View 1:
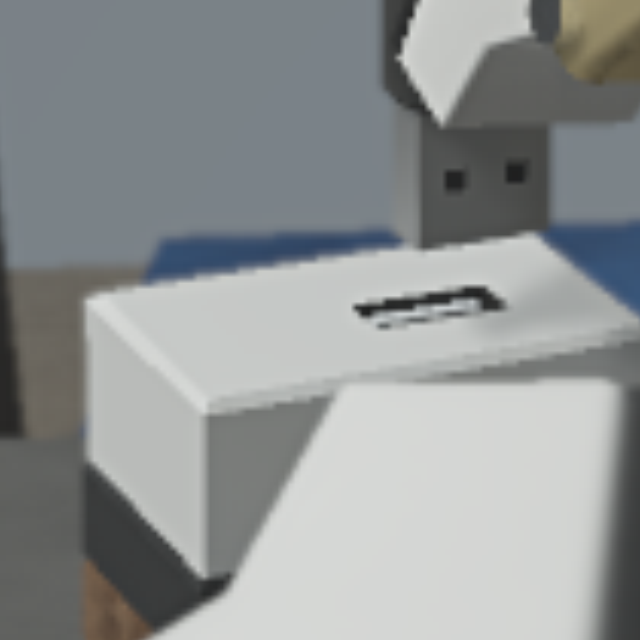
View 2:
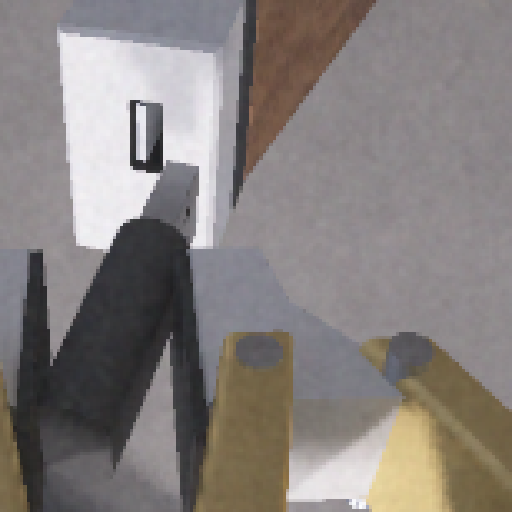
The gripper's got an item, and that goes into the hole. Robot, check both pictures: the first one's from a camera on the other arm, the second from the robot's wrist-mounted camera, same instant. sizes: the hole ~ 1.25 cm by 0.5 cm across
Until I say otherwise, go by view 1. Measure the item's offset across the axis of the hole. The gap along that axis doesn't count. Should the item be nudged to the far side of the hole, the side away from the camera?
Yes

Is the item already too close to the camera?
Yes

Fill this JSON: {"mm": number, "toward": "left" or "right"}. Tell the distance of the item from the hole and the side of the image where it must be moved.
{"mm": 3.0, "toward": "left"}

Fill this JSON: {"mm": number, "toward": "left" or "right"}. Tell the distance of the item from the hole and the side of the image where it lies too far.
{"mm": 3.0, "toward": "right"}
